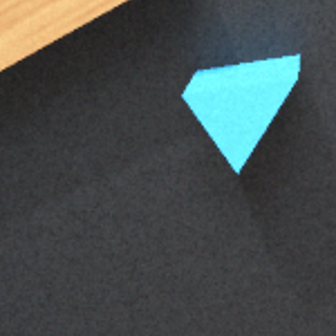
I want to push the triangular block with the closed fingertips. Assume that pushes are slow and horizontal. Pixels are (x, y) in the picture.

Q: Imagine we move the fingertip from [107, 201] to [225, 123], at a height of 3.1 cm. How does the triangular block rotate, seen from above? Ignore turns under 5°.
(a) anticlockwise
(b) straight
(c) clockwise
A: b
